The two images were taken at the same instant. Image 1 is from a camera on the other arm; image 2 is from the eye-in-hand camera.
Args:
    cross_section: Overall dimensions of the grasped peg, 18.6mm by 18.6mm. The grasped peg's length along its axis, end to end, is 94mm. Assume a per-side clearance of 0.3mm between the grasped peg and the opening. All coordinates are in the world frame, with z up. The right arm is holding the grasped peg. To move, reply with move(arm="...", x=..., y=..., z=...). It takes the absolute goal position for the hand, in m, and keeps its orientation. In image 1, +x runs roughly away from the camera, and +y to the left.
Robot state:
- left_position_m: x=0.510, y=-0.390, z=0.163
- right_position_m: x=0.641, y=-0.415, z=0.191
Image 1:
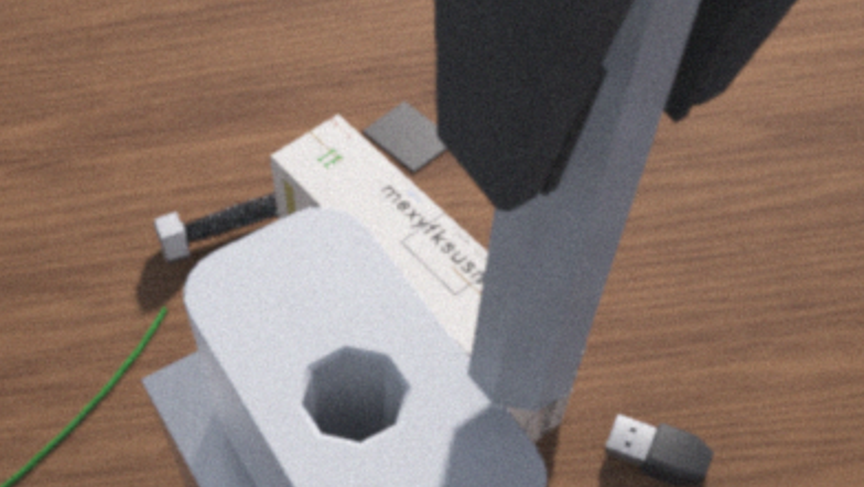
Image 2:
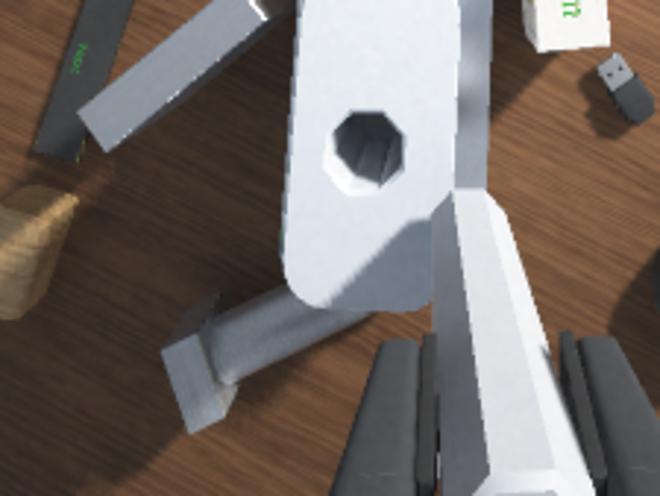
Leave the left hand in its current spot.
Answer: move(arm="left", x=0.510, y=-0.390, z=0.163)
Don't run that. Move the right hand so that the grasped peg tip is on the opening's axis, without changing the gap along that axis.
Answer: move(arm="right", x=0.637, y=-0.384, z=0.191)
